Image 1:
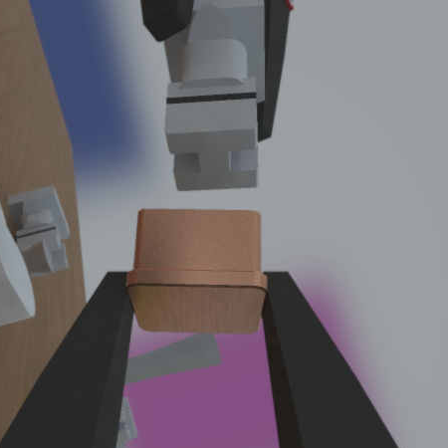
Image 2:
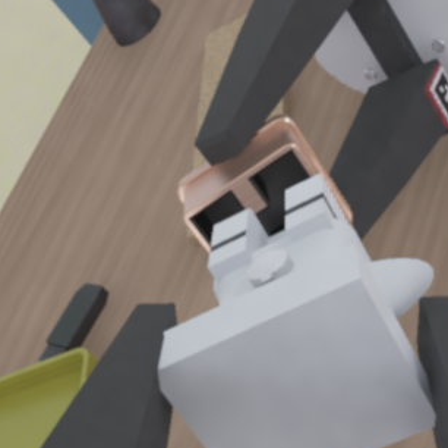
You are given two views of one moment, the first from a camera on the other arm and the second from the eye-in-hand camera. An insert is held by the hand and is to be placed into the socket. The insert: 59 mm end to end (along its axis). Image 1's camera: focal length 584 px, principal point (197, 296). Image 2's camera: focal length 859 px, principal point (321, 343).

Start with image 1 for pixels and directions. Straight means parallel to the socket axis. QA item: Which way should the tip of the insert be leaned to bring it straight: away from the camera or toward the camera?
The tip should be leaned 7.5° away from the camera.
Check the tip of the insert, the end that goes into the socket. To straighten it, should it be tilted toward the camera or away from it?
Away from it
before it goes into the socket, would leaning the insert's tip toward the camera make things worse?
yes
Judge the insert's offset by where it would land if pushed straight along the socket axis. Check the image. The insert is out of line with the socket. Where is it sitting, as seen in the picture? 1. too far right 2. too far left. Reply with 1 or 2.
1
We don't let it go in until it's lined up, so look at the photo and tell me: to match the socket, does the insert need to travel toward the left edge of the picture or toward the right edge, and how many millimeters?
Toward the left edge, 3.4 mm
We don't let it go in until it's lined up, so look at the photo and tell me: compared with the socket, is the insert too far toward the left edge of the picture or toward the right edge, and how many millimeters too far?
Toward the right edge, 3.4 mm
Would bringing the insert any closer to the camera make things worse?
Yes
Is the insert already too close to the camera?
Yes
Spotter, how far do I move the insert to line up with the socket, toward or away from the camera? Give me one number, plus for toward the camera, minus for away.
-5.7 mm
